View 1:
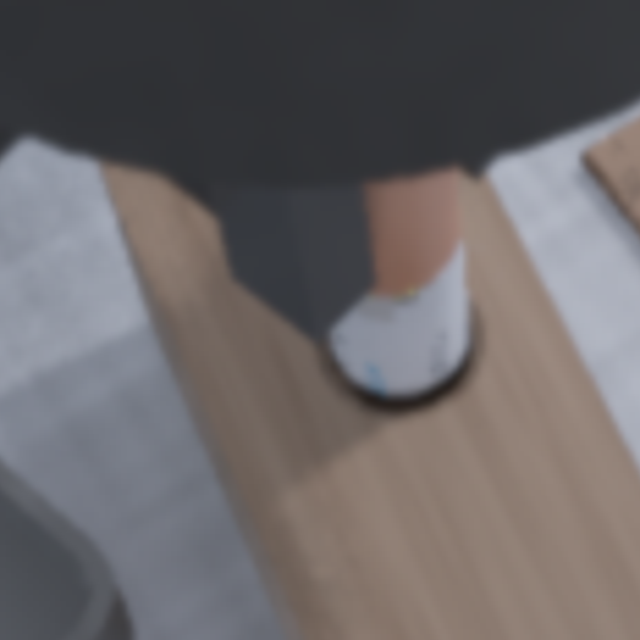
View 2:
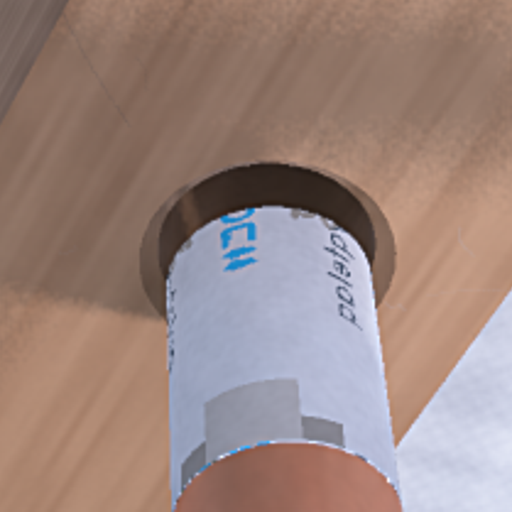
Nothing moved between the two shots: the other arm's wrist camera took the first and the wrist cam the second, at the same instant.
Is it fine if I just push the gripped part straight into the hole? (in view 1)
Yes. It's lined up and straight, so slide it straight in.

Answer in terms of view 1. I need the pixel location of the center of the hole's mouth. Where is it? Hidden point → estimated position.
(400, 341)

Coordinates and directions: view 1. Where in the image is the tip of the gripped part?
(400, 333)

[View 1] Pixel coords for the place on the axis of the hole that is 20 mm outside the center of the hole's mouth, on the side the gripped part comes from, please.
(389, 252)

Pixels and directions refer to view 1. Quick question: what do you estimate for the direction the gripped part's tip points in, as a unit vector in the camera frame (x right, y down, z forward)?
[0.00, 0.45, 0.89]

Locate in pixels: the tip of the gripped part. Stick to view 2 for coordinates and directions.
(268, 282)

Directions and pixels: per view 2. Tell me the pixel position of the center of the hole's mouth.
(267, 261)

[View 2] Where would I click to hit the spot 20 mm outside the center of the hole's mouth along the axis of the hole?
(281, 473)

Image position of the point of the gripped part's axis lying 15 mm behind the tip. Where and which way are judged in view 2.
(281, 441)

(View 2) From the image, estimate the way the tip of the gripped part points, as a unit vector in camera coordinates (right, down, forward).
[-0.01, -0.51, 0.86]

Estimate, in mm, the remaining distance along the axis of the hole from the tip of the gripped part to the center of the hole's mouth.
2.2 mm

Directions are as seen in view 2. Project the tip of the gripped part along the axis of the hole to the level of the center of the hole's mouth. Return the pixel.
(267, 262)

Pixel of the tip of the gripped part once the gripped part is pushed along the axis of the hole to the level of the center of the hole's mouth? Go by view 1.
(401, 342)

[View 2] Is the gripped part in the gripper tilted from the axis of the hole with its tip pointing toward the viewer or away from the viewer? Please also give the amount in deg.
0°
